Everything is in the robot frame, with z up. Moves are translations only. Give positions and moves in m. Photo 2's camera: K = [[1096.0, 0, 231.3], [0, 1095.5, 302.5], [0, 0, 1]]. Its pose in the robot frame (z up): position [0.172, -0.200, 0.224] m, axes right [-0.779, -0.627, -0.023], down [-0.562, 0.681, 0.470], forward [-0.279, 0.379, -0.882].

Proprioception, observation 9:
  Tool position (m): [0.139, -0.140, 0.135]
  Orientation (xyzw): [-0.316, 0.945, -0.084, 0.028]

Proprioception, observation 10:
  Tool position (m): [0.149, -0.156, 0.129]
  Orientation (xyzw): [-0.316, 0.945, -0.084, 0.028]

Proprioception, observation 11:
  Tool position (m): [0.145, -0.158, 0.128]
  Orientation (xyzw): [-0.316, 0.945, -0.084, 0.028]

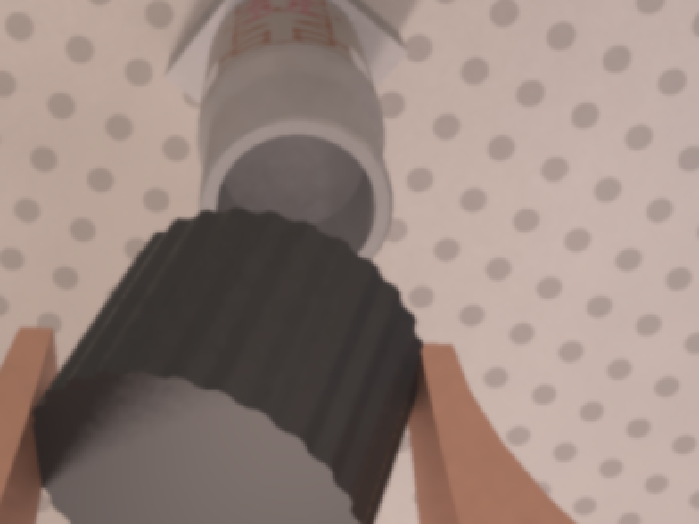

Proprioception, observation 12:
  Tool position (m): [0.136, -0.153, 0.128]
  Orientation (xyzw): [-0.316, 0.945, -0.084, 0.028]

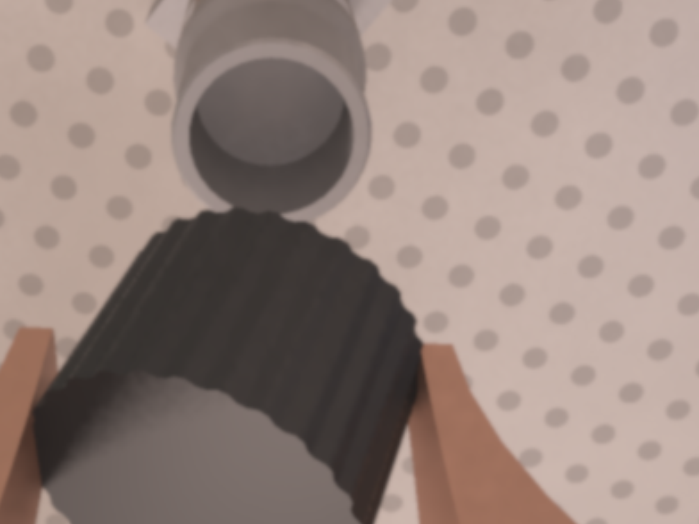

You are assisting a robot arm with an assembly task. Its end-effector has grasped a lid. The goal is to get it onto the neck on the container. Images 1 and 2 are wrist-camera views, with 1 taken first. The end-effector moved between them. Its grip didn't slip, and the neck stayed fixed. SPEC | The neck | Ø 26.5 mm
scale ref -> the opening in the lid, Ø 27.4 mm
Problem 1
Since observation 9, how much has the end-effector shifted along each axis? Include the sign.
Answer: [-0.003, -0.013, -0.007]
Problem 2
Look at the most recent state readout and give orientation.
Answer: [-0.316, 0.945, -0.084, 0.028]
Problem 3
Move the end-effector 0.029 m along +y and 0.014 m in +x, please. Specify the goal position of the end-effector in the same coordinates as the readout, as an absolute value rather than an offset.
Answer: [0.150, -0.124, 0.128]
